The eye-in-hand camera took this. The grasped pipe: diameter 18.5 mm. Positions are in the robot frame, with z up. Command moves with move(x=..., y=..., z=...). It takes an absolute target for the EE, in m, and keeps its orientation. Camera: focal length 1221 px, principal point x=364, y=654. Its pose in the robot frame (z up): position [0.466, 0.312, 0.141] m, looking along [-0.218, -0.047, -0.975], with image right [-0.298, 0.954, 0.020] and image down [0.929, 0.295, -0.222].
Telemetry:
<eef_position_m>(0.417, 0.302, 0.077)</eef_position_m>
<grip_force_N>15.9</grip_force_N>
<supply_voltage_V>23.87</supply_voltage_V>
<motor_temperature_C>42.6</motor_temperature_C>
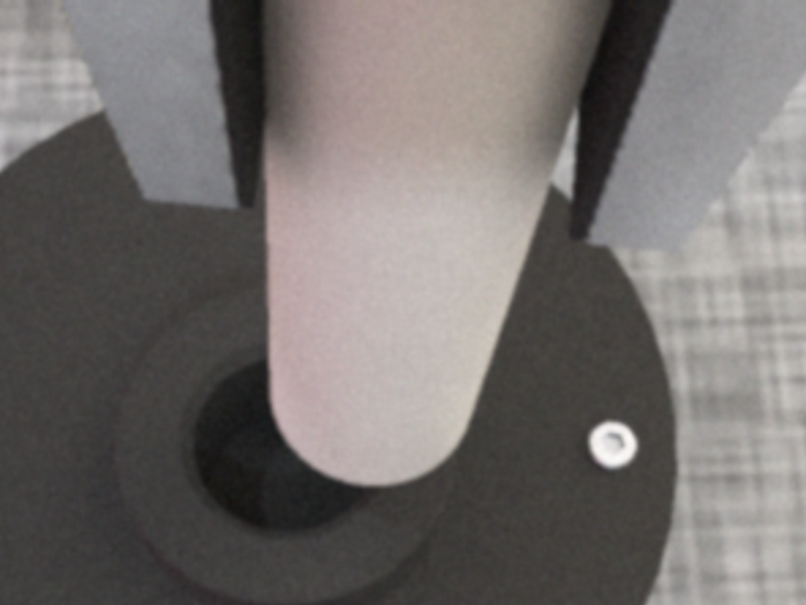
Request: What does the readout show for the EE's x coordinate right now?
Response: 0.417 m

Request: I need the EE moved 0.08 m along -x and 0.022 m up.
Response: move(x=0.337, y=0.302, z=0.099)
